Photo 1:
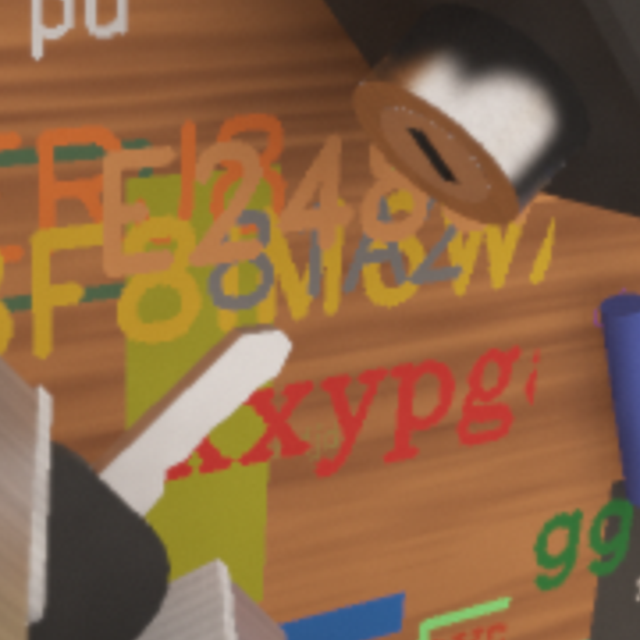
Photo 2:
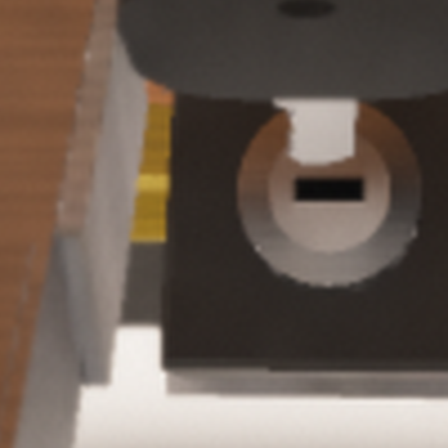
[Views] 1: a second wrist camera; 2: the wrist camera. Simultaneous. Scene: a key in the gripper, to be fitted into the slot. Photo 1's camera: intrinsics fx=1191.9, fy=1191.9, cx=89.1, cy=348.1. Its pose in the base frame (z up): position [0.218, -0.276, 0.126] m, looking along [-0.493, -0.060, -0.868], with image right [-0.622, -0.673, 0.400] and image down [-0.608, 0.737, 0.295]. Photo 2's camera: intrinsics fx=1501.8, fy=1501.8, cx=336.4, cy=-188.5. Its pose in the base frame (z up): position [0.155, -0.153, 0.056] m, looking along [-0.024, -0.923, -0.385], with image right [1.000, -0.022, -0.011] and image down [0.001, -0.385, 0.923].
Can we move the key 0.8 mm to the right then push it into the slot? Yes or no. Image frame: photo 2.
No. Swing the key's back end 5 degrees toward the bottom of the picture, pivoting on its leading end. Then make that move, and slide it straight in.
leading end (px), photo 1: [280, 333]
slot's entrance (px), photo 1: [433, 155]
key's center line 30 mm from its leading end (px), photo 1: [61, 546]
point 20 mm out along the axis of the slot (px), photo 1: [299, 304]
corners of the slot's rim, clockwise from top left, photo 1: [405, 126], [423, 130], [460, 184], [442, 179]
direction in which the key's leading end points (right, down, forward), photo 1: [0.72, -0.70, 0.00]
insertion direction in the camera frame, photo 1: [0.67, -0.74, 0.06]
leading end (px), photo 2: [314, 151]
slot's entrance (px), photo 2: [329, 189]
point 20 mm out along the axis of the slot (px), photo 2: [324, 157]
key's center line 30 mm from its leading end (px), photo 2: [309, 50]
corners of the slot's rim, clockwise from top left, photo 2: [294, 176], [364, 176], [364, 202], [294, 201]
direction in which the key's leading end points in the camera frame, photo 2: [0.00, 0.46, 0.89]
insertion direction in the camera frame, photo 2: [0.02, 0.39, 0.92]
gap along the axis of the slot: 23.3 mm
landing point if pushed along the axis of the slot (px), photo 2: [322, 188]
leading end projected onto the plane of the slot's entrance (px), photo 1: [436, 160]
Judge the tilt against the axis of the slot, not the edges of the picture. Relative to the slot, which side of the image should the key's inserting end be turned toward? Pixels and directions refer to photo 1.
Left
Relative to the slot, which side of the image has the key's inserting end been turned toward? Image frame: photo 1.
Right
